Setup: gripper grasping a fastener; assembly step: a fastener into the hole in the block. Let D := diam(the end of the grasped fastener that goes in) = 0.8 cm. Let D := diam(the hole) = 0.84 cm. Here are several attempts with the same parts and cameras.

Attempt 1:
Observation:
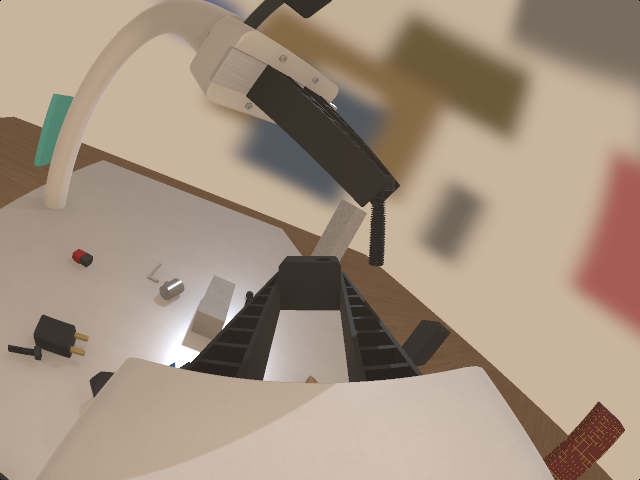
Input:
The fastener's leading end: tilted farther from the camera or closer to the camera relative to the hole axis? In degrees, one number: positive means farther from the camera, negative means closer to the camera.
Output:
3.3

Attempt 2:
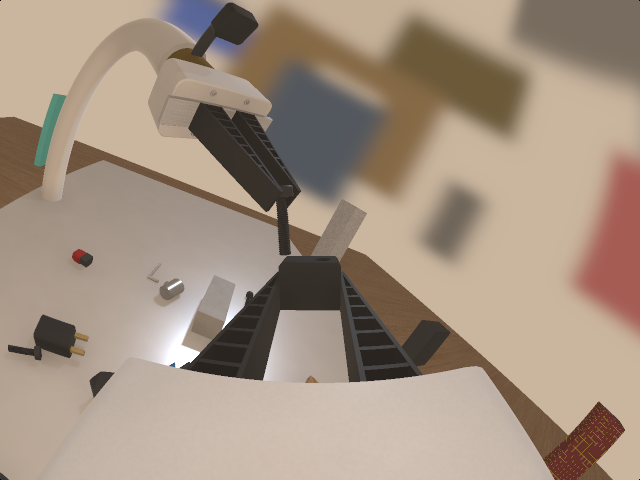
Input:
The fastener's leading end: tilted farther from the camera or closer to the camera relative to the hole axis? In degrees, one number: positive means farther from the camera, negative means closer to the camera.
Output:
3.8

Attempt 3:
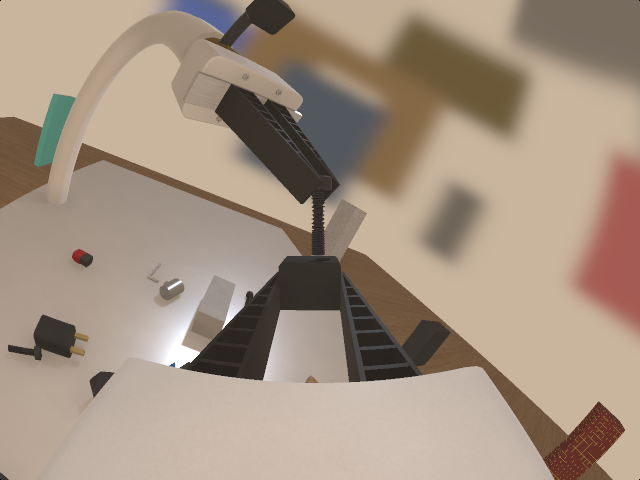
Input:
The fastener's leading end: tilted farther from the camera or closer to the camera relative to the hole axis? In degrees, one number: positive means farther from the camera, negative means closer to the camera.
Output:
0.0

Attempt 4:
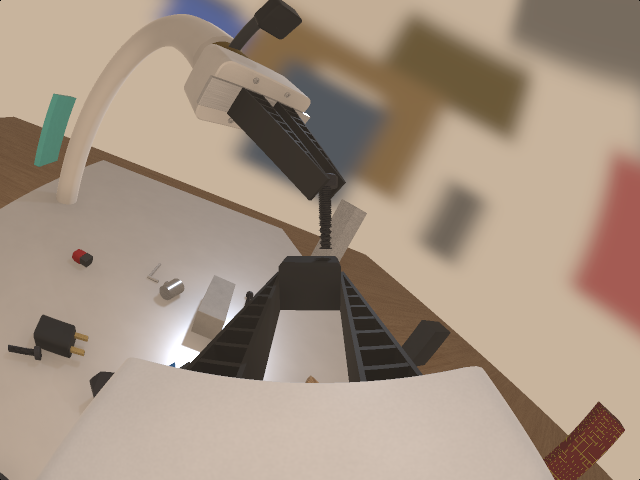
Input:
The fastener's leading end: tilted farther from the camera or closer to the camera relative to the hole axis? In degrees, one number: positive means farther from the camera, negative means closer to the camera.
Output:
-6.2
